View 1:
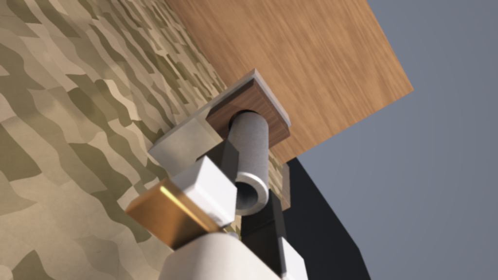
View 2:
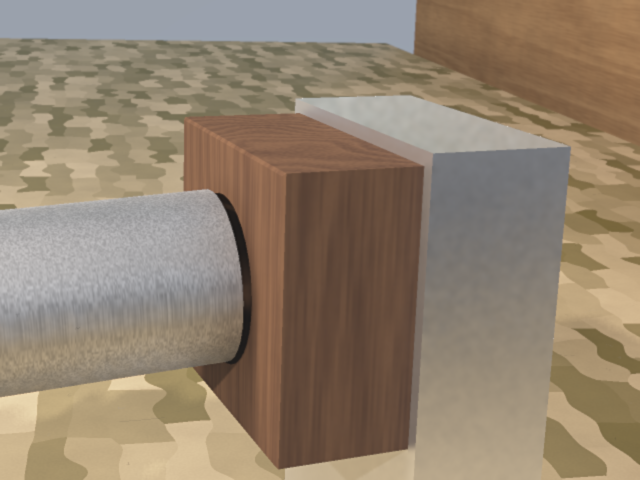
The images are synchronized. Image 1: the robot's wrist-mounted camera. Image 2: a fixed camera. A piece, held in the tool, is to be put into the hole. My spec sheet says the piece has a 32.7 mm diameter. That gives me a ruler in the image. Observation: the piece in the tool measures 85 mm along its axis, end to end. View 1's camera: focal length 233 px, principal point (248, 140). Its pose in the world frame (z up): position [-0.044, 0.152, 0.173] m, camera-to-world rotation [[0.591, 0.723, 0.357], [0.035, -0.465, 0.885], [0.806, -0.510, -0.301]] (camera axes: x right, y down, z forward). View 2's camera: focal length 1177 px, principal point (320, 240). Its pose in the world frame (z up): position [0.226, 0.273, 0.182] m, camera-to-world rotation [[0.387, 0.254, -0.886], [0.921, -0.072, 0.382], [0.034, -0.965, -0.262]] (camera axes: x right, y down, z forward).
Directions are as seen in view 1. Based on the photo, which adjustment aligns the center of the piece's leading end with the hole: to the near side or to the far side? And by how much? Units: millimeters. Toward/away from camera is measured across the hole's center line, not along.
Near side, 1 mm

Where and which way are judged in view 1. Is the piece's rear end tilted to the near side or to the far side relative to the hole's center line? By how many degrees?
Far side, 1.5°

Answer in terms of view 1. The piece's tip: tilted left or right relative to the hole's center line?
Right

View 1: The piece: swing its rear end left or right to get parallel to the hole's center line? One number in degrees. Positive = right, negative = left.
2.1
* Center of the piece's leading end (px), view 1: (250, 129)
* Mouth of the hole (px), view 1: (246, 126)
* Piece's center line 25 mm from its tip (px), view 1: (247, 143)
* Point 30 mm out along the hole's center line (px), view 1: (245, 142)
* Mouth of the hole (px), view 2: (222, 278)
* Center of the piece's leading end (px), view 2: (215, 275)
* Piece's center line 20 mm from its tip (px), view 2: (110, 289)
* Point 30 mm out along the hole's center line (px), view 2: (65, 292)
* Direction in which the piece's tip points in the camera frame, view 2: [0.92, -0.11, 0.37]
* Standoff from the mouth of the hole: 2 mm
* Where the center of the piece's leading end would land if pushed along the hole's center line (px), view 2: (227, 274)
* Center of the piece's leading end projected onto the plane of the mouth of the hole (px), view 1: (250, 128)

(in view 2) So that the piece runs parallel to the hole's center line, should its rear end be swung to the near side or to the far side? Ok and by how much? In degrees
Near side, 1.0°

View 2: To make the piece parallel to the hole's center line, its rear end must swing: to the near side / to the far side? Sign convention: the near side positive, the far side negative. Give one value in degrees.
1.0
